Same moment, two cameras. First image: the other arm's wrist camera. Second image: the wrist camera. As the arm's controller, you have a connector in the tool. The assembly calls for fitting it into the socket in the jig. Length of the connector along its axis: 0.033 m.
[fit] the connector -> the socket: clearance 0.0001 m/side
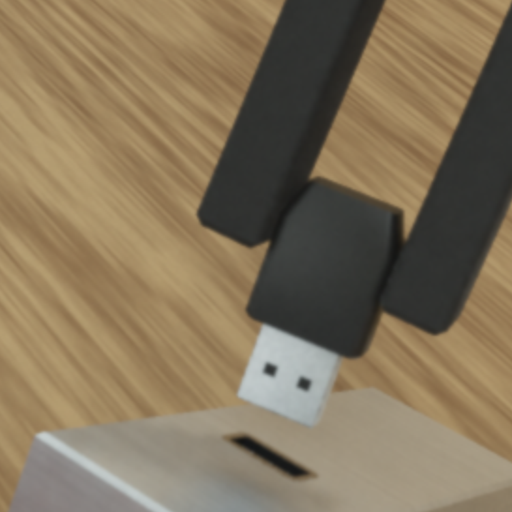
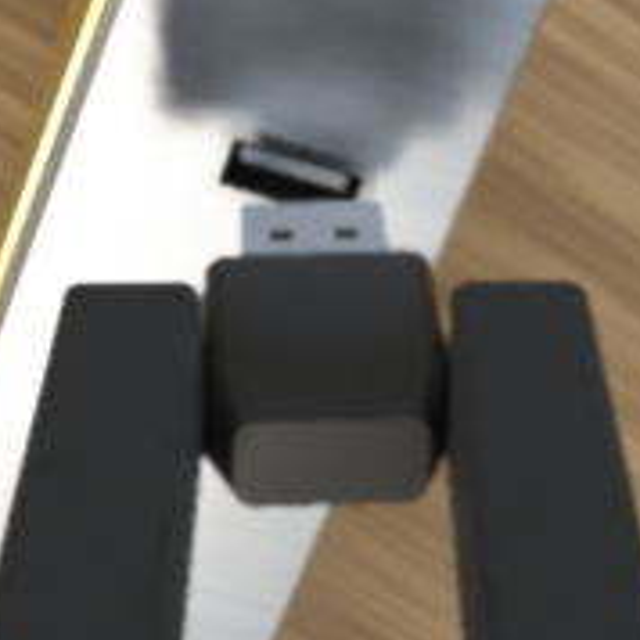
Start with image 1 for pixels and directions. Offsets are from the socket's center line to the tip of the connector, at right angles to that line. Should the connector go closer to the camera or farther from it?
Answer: Closer
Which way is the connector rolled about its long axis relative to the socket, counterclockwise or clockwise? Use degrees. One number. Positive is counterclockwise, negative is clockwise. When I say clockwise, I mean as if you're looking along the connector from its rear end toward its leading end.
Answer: +20.1
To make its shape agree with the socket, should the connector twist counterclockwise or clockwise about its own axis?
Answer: clockwise
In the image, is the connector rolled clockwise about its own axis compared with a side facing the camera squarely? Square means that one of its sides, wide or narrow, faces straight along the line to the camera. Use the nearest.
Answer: yes
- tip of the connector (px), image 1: (277, 409)
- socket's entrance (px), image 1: (269, 456)
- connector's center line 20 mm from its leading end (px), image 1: (325, 282)
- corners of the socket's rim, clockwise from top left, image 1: (228, 439), (247, 436), (311, 474), (293, 478)
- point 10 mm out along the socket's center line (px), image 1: (293, 393)
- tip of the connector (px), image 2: (310, 224)
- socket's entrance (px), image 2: (290, 180)
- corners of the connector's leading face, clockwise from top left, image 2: (238, 202), (381, 199), (380, 246), (239, 250)
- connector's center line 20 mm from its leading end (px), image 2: (322, 355)
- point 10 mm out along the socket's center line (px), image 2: (295, 237)
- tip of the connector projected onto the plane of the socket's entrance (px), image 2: (306, 186)
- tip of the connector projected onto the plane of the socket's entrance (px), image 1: (262, 451)
